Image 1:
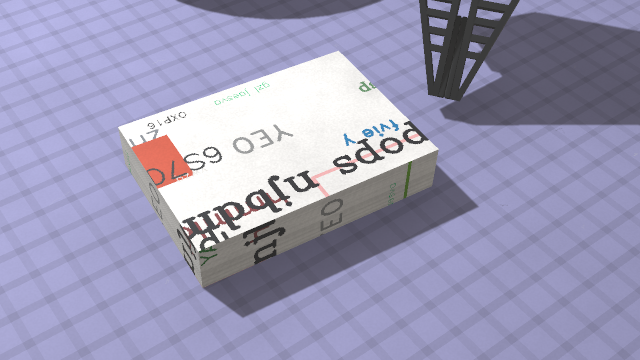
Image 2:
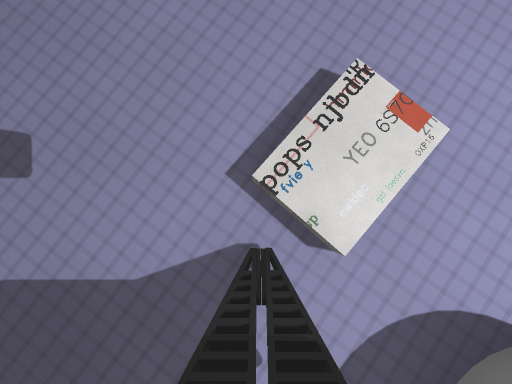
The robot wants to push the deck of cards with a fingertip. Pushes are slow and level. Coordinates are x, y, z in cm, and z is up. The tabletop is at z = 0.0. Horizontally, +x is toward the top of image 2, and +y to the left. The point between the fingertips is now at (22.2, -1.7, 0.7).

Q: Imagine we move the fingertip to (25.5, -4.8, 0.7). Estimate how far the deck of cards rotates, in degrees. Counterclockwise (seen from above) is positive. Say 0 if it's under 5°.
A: 0

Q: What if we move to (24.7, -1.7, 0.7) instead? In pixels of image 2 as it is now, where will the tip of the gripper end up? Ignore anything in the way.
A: (260, 212)

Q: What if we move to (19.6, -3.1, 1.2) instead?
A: (284, 298)

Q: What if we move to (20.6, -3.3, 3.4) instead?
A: (293, 291)
